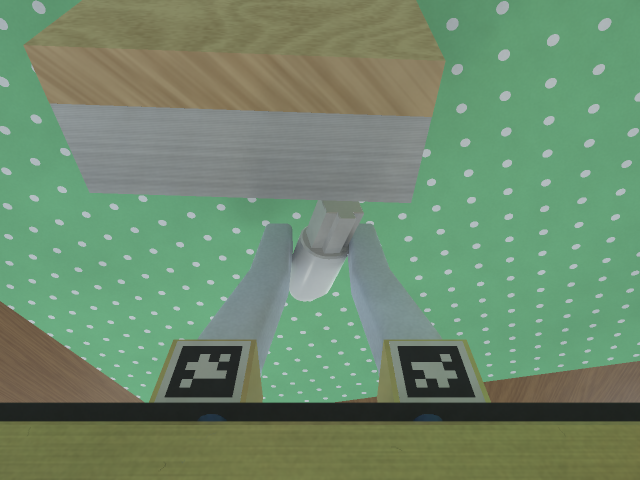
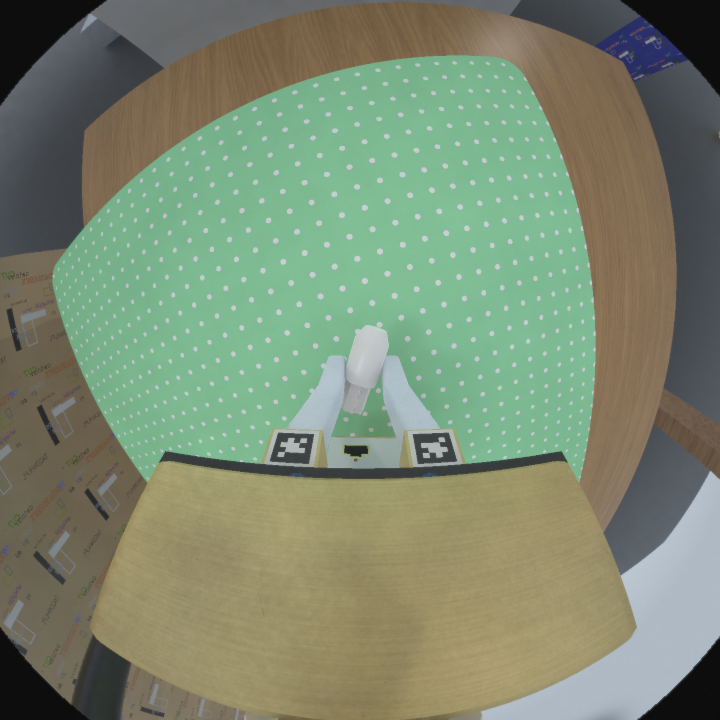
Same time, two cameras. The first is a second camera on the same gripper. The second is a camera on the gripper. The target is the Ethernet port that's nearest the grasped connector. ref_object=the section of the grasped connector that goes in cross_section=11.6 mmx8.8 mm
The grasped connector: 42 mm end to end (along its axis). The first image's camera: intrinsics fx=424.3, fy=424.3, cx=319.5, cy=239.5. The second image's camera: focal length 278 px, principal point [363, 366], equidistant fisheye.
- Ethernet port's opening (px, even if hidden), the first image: [336, 144]
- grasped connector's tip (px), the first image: [342, 204]
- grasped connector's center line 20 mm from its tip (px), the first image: [321, 250]
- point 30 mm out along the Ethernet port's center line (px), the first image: [330, 236]
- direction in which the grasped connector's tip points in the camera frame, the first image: [0.28, -0.66, -0.70]
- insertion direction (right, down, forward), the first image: [0.03, -0.71, -0.71]
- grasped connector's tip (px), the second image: [351, 408]
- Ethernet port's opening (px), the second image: [355, 449]
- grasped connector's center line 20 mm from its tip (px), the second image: [362, 372]
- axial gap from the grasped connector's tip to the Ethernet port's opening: 22.2 mm
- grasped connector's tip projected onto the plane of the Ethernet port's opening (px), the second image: [350, 444]
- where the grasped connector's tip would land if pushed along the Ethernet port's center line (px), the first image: [348, 133]
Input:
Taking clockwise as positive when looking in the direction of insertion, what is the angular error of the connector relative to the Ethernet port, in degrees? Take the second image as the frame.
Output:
17°
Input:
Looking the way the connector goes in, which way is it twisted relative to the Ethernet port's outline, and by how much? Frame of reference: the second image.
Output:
Clockwise, 17°
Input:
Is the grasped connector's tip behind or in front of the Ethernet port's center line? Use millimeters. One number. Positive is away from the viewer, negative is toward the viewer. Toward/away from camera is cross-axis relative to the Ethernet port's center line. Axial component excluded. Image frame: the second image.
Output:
5.0
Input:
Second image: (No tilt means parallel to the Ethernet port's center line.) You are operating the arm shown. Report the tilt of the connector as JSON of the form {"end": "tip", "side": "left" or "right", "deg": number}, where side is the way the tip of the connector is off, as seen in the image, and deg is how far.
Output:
{"end": "tip", "side": "left", "deg": 15}
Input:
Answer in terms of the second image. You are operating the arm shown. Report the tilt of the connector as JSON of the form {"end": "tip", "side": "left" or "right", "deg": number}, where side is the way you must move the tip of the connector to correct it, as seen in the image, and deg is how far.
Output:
{"end": "tip", "side": "right", "deg": 15}
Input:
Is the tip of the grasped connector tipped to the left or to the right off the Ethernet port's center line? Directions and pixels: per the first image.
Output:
right
